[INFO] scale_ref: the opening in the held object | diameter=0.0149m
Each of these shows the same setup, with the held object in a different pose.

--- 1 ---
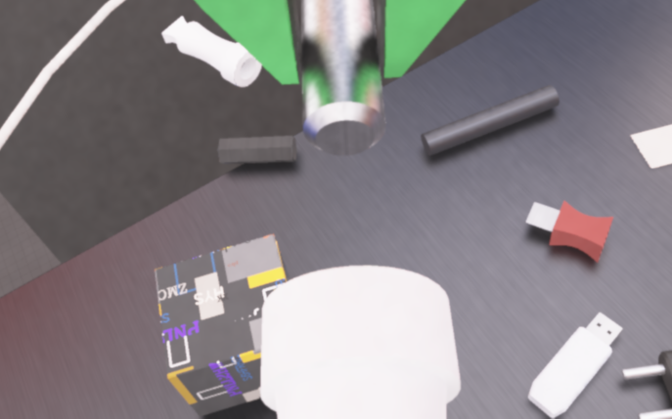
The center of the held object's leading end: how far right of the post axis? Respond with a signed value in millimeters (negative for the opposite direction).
0.0

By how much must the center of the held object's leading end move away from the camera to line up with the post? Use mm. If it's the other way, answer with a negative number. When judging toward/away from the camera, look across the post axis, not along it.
0.0

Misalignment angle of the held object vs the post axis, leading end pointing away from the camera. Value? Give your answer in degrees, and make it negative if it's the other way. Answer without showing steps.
0.0
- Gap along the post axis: 29.8 mm

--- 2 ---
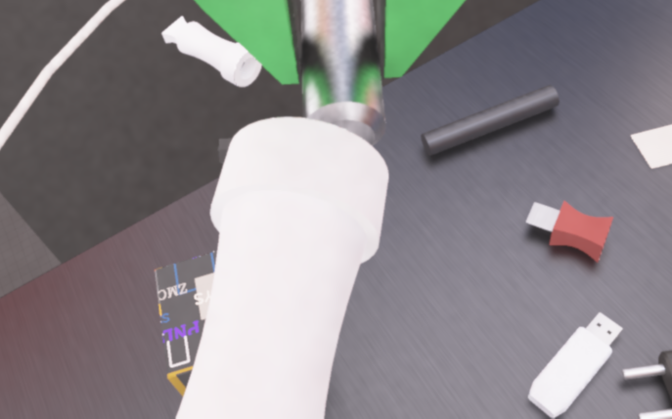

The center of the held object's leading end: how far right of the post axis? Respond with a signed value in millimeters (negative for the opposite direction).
-6.1

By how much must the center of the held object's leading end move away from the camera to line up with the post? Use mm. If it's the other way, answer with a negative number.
0.2

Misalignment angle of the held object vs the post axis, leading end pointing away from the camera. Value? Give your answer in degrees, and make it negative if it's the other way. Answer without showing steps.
-1.7
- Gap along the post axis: 5.4 mm

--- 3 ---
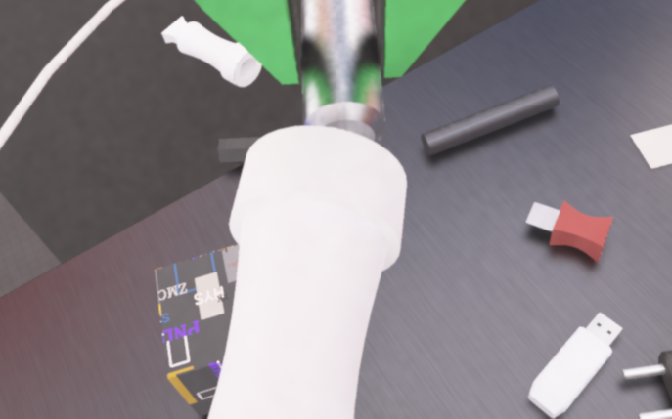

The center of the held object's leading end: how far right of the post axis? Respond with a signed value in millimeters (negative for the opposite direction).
-3.4

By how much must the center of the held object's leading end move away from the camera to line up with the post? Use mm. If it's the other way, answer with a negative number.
-0.3

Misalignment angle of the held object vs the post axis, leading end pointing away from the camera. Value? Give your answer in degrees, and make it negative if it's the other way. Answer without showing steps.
-0.2
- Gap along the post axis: 6.9 mm
